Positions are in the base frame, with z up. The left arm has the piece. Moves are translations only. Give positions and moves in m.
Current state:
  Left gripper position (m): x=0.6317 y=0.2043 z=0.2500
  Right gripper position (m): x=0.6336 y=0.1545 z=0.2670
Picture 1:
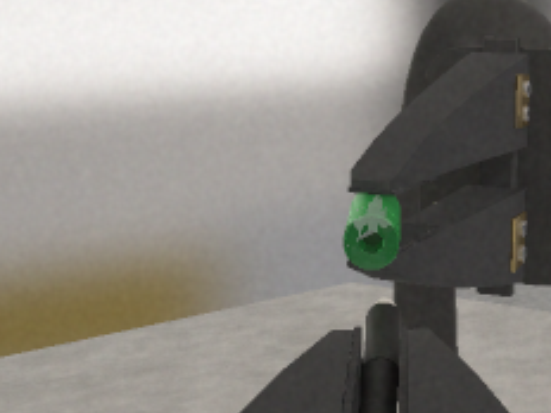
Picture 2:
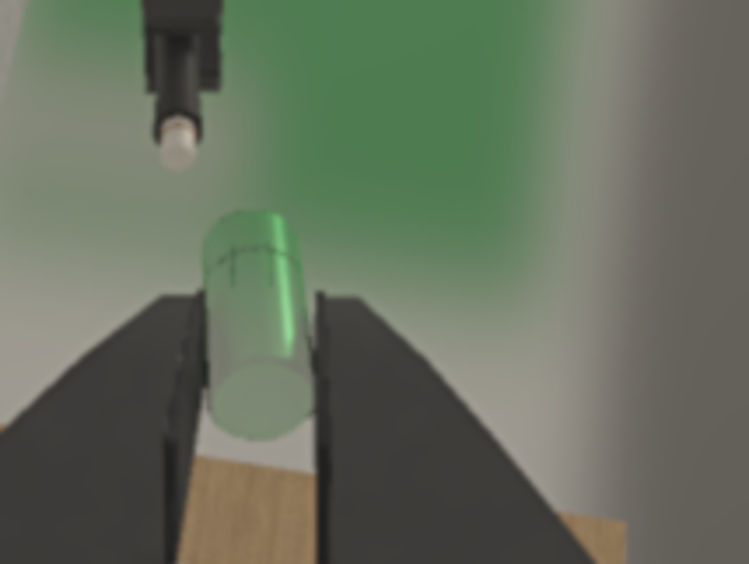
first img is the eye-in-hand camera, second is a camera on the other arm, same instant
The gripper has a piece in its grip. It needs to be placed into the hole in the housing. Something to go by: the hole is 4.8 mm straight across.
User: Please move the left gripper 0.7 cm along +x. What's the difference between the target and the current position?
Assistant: x=0.0070 y=0.0000 z=0.0000
